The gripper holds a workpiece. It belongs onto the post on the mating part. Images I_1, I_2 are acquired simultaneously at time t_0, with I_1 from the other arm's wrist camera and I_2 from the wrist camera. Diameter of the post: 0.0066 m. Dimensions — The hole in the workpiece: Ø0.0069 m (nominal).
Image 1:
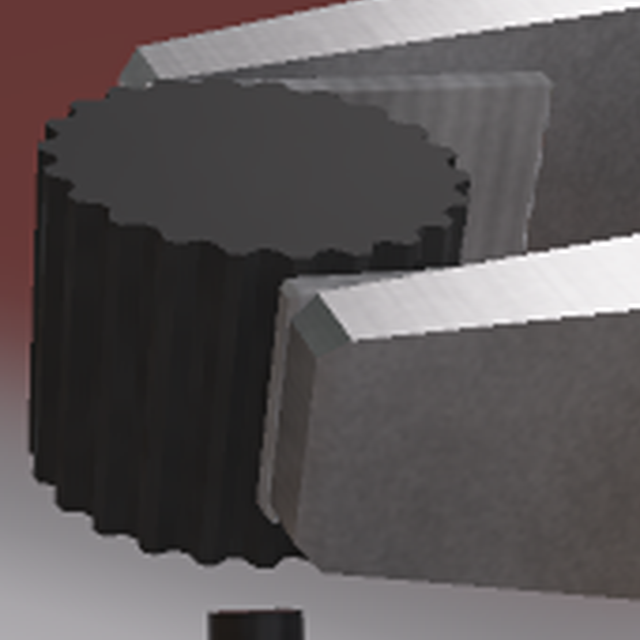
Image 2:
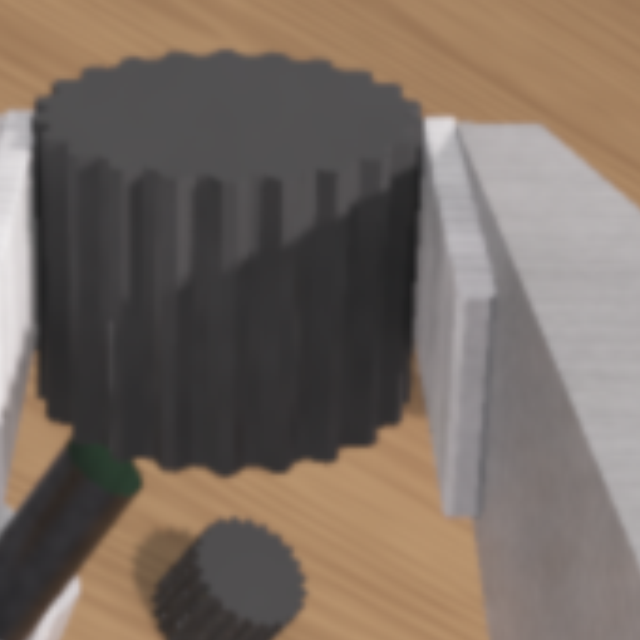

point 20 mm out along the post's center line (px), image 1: (247, 305)
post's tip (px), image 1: (254, 610)
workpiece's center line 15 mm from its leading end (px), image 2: (226, 192)
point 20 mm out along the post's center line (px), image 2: (255, 261)
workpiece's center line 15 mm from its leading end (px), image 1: (246, 253)

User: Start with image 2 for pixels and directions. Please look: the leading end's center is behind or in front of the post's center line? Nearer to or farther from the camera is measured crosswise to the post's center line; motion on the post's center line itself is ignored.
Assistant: behind

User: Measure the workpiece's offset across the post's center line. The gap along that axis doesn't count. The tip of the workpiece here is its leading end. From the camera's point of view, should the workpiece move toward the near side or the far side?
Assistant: Toward the near side.
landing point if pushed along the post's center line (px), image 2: (148, 484)
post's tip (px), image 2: (105, 463)
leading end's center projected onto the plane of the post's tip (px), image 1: (230, 609)
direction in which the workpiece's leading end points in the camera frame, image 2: [-0.01, 0.92, 0.38]
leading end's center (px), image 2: (223, 386)

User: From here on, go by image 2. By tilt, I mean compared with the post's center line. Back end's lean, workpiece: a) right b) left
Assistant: b
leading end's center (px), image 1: (226, 460)

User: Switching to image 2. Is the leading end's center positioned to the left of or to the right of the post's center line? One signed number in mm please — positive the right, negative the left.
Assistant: 3.5

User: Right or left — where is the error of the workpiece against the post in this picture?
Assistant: Right
